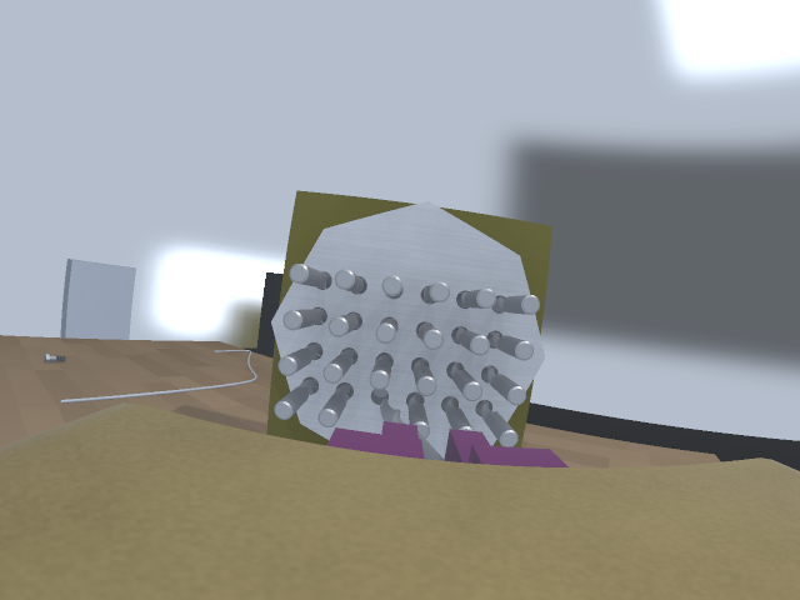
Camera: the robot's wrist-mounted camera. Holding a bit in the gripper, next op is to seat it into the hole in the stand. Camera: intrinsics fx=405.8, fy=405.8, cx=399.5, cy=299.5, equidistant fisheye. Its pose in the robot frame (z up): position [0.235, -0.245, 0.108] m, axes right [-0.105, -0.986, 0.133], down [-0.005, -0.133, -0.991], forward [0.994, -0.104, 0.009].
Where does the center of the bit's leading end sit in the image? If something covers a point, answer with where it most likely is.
(384, 405)

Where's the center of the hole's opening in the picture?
(379, 396)

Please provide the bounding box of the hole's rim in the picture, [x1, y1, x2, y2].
[370, 387, 388, 404]

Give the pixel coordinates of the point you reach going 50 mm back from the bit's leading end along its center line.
(419, 449)

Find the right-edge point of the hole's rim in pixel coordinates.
(388, 396)

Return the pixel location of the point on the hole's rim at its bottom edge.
(379, 404)

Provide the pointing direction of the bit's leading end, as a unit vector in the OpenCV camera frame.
[-0.26, -0.05, 0.96]

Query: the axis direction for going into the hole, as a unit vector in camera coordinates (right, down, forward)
[0.00, 0.01, 1.00]

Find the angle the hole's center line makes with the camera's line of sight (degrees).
13.4°

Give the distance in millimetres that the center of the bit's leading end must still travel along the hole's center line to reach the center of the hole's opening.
Can't tell exactly when looking along the axis: about 21 to 43 mm. A look from the side would settle it.

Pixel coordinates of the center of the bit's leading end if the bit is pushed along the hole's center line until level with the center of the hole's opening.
(386, 391)

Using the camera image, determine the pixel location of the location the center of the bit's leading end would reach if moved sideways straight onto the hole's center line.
(376, 411)

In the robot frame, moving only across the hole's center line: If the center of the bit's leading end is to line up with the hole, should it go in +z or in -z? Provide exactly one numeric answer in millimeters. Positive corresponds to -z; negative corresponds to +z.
3.3

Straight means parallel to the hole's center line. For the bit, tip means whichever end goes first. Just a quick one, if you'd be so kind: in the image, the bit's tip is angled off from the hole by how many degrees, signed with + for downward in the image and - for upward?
-3.2°

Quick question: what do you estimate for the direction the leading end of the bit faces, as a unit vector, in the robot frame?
[0.99, 0.16, 0.02]

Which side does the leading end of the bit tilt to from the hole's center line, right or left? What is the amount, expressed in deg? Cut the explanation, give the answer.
left, 15.1°

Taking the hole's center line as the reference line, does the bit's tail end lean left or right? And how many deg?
right, 15.1°

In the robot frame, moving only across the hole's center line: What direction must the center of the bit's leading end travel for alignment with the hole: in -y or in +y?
+y

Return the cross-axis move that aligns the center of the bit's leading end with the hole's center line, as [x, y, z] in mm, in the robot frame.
[0.3, 3.1, -3.3]

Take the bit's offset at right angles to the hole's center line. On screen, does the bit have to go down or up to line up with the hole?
Down

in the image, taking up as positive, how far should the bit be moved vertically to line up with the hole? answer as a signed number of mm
-2.8 mm

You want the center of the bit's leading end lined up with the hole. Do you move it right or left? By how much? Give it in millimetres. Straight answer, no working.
left, 3.6 mm

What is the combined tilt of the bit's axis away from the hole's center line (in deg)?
15.5°

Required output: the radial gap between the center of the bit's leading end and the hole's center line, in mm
4.5 mm
